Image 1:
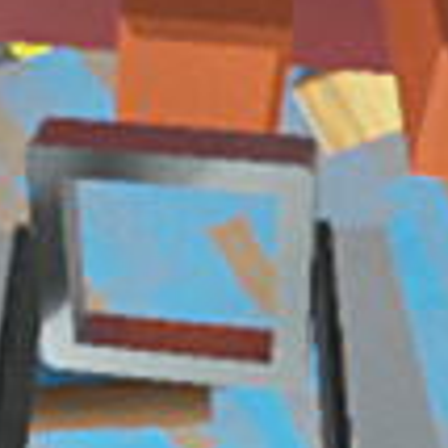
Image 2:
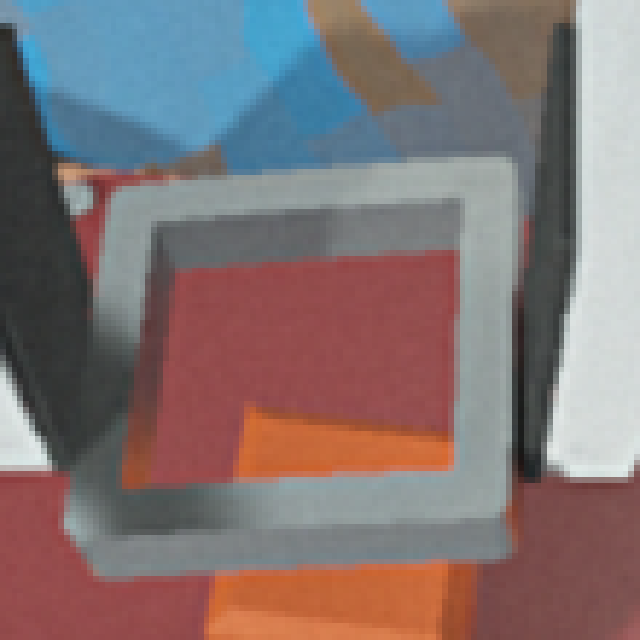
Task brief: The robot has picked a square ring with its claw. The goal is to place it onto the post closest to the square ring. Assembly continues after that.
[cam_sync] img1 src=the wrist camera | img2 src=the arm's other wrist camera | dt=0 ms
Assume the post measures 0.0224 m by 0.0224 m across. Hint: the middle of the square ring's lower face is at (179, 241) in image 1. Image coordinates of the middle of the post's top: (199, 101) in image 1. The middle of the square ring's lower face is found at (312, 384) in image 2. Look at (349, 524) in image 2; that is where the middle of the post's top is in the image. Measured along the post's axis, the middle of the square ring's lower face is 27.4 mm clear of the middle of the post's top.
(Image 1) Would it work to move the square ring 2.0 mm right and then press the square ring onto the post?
No. Tilt the square ring's back end 9° right and 6° to the far side, pivoting on its leading end. Turn it 7° clockwise, as seen from its back end. Then make that move, and slide it straight on.
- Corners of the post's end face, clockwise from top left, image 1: (134, 37), (277, 50), (260, 161), (124, 150)
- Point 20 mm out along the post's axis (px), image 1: (197, 201)
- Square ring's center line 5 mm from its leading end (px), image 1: (172, 266)
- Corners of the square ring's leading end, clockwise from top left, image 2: (133, 235), (525, 206), (519, 561), (89, 581)
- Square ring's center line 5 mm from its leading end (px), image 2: (298, 348)
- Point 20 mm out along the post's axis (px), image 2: (342, 430)
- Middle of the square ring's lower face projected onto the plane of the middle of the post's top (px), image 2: (327, 520)
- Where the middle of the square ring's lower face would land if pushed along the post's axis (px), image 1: (183, 99)
